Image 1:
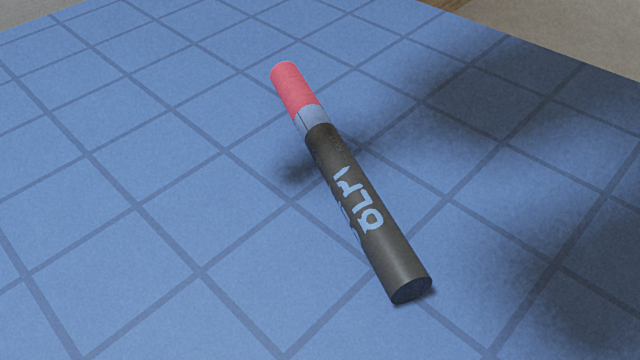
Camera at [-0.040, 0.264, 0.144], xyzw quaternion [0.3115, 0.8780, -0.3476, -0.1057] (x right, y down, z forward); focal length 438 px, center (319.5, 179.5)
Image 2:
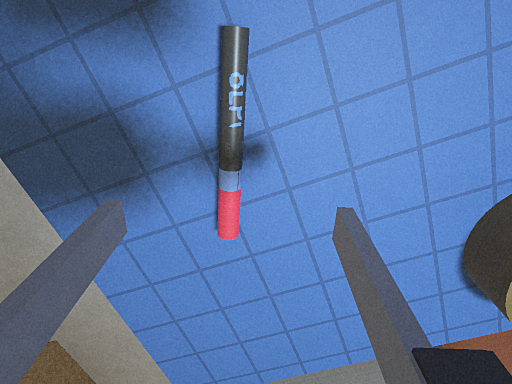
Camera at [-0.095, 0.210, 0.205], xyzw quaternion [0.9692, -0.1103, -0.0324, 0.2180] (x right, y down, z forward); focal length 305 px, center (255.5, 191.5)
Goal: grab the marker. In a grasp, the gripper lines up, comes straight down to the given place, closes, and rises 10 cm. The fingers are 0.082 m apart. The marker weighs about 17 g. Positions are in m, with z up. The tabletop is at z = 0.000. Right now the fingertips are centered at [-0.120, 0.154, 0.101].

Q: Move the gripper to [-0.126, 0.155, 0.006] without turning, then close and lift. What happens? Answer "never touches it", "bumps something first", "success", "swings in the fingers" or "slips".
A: success

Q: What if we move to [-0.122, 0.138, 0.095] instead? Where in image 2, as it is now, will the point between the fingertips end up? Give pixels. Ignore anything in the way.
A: [235, 241]

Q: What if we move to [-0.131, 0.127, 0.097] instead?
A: [223, 268]

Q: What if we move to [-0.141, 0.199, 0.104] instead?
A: [132, 117]
